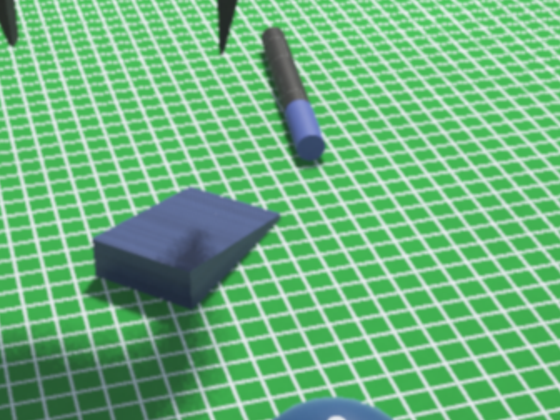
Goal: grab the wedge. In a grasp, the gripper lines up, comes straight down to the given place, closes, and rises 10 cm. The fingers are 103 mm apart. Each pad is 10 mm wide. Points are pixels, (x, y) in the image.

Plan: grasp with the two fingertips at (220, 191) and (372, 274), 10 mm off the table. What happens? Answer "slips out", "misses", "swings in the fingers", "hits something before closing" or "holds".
misses
